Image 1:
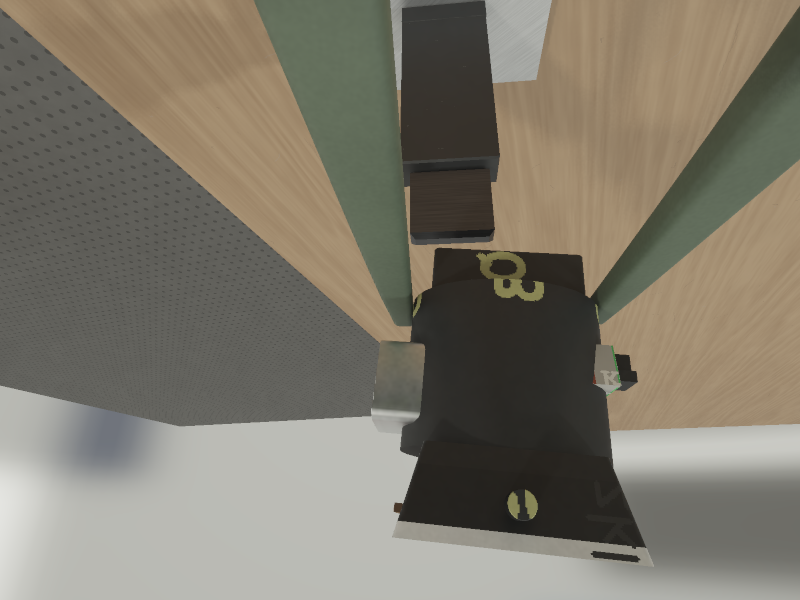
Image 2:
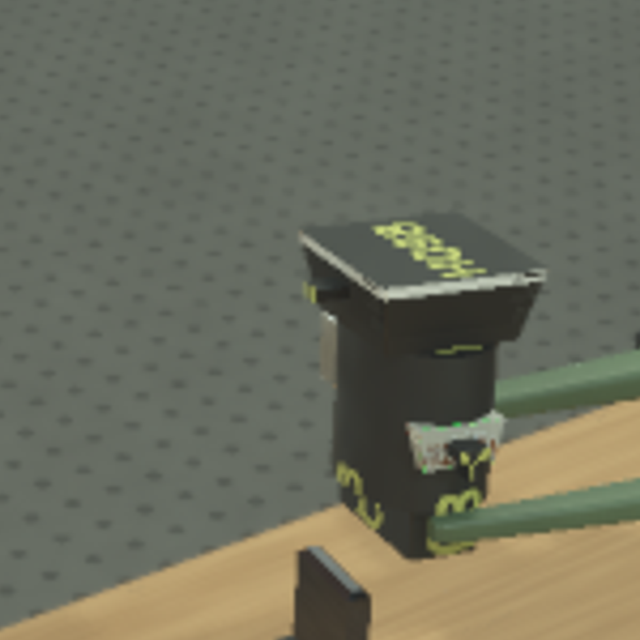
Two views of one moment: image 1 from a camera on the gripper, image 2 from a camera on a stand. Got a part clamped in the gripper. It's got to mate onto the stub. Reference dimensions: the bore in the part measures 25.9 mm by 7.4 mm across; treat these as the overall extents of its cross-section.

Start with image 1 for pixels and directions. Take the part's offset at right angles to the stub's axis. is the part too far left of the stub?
no
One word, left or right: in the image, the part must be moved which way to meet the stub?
left
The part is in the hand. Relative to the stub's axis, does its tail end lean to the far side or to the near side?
Near side
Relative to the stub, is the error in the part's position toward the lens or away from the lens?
Toward the lens
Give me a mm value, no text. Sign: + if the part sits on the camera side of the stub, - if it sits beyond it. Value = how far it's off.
9
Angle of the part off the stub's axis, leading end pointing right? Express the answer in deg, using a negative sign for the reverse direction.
5
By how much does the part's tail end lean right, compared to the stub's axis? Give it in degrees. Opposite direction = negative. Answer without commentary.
-5
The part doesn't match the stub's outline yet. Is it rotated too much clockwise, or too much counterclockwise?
It's rotated too much clockwise.
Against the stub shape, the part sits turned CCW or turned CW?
CW
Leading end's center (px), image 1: (503, 268)
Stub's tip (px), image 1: (452, 240)
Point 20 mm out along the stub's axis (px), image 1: (454, 302)
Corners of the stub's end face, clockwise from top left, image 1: (415, 239), (489, 236), (488, 242), (416, 245)
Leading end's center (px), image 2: (406, 525)
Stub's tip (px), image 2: (334, 568)
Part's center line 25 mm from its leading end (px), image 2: (412, 419)
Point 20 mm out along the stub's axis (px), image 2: (339, 489)
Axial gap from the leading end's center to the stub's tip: 15 mm
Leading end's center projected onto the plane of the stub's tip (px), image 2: (401, 585)
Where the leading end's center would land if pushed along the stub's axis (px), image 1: (498, 218)
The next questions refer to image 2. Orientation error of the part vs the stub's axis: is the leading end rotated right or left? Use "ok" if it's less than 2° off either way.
ok
